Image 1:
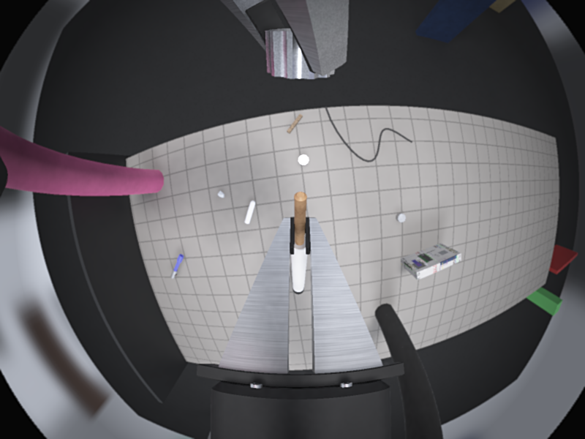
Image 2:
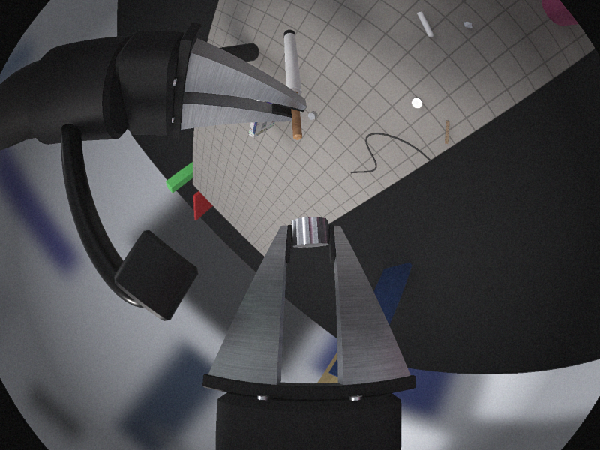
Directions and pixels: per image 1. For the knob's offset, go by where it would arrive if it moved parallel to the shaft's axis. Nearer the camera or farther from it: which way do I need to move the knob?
Nearer the camera.
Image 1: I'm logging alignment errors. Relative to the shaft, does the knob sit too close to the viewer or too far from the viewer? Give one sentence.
It sits too far from the viewer.
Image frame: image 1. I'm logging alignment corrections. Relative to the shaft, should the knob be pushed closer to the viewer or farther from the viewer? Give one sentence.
It should be pushed closer to the viewer.
